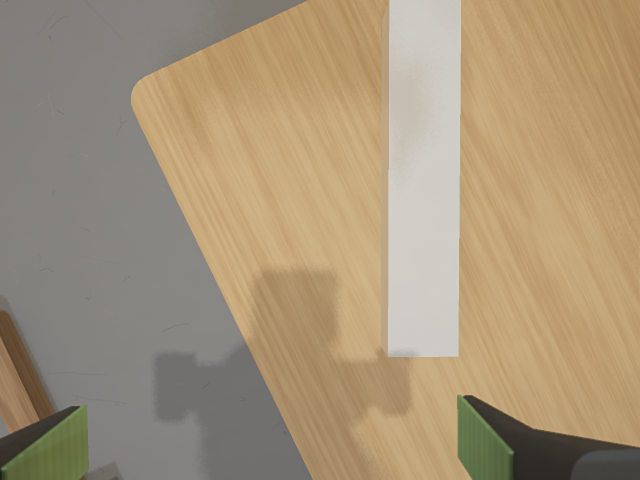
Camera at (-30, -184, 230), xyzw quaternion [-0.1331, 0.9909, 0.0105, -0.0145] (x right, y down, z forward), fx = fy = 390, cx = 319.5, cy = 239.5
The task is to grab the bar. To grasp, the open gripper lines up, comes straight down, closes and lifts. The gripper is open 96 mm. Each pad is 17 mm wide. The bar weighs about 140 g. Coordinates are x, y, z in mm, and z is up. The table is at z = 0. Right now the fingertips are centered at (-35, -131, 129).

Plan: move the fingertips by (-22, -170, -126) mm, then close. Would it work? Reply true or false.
true

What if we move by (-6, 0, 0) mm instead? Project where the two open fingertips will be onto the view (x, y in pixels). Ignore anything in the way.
(110, 442) and (477, 431)
